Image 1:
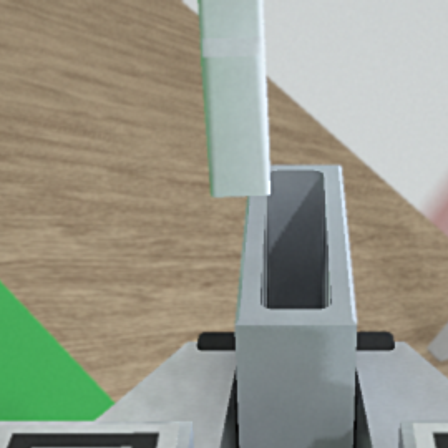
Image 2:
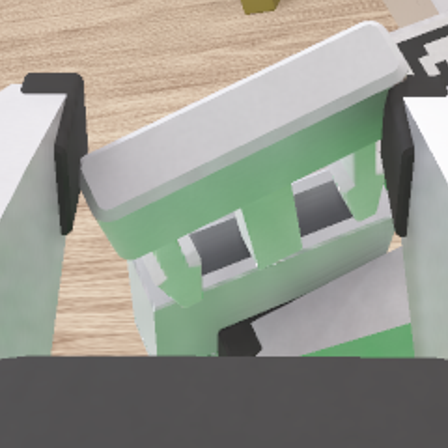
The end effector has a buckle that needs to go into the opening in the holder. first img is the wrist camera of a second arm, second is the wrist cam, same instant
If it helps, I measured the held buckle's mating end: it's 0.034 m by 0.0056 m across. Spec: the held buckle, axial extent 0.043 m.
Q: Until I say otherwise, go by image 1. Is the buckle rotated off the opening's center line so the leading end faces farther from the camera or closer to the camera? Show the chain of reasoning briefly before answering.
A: Leading end at (242, 162)
10 mm back along its center line: (237, 63)
If it were straight, that would be at (239, 67)
The difference has a component of 4.7 px farther from the camera
At about 2.87 px/mm, that's 4.7 / 2.87 = 1.6 mm
Its rear end leans asin(1.6 / 10) = 9° that way, so its leading end points closer to the camera
Final answer: Closer
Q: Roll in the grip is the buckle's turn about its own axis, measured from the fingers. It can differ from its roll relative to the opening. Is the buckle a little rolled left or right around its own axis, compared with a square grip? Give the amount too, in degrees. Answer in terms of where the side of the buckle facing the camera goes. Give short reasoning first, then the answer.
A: Across its leading end, its midline runs from (216, 163) to (269, 161)
Square in the fingers, that would run from (219, 161) to (266, 164)
So it's rolled about 26° right
Final answer: Right, 26°
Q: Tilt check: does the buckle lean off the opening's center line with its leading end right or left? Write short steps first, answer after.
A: Leading end at (242, 162)
10 mm back along its center line: (237, 63)
If it were straight, that would be at (239, 67)
The difference has a component of 2.6 px left
At about 9.94 px/mm, that's 2.6 / 9.94 = 0.3 mm
Its rear end leans asin(0.3 / 10) = 2° that way, so its leading end points right
Final answer: Right
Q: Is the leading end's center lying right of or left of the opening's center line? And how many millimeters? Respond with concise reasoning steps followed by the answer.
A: Leading end at (242, 162), opening at (295, 231)
Gap along the axis ≈ 7.0 mm
Pushed straight in, it lands at (244, 224)
Its miss has a component of 50.8 px left
Scale that way ≈ 9.25 px/mm
Offset = 50.8 / 9.25 = 5.5 mm
Final answer: Left, 5.5 mm
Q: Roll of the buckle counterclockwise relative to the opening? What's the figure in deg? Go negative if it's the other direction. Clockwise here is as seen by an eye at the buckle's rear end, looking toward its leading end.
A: 2
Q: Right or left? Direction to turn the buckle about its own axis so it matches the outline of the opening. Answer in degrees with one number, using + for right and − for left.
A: -2
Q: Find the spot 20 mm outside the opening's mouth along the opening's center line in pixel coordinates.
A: (295, 41)
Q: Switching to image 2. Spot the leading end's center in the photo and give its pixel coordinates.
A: (272, 244)
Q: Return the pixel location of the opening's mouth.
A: (264, 228)
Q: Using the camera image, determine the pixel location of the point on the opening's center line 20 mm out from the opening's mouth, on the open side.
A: (271, 164)
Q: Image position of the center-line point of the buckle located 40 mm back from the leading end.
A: (243, 125)
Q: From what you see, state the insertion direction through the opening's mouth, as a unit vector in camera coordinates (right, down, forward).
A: [-0.03, 0.49, 0.87]
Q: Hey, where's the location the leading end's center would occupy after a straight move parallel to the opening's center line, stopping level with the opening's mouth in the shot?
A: (269, 264)
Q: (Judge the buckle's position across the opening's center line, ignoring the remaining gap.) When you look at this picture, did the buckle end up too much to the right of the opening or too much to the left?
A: right
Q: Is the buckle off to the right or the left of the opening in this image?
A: The right
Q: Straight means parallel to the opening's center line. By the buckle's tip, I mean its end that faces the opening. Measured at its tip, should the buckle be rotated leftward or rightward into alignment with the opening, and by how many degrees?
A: Leftward, 7°
